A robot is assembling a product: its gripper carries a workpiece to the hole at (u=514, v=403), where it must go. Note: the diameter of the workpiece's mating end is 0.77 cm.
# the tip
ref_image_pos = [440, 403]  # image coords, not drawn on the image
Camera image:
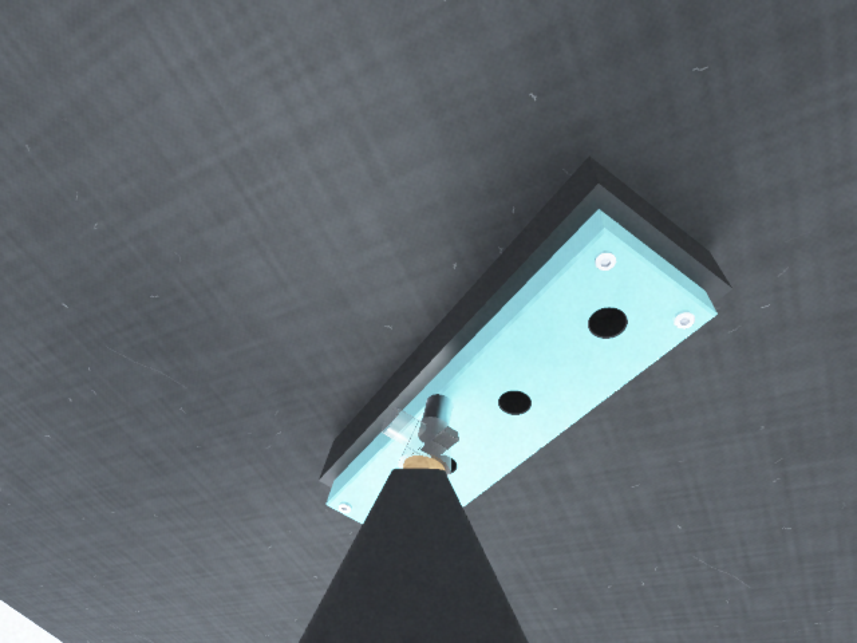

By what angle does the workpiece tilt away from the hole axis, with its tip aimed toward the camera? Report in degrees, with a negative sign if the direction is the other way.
6
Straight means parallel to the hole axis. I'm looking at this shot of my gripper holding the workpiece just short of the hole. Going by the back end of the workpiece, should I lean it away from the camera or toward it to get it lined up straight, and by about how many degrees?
Toward the camera, 6°
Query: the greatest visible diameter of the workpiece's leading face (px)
27
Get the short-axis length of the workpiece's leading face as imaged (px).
18
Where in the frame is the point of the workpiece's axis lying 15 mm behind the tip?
[429, 445]
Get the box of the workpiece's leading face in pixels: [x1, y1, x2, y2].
[426, 393, 453, 412]
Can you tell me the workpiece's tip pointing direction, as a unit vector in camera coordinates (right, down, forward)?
[0.21, -0.64, 0.74]
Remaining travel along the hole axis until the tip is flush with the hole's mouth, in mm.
3.4 mm
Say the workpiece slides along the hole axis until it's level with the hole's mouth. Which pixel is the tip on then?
[441, 394]
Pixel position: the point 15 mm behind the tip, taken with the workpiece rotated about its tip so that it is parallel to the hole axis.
[433, 441]
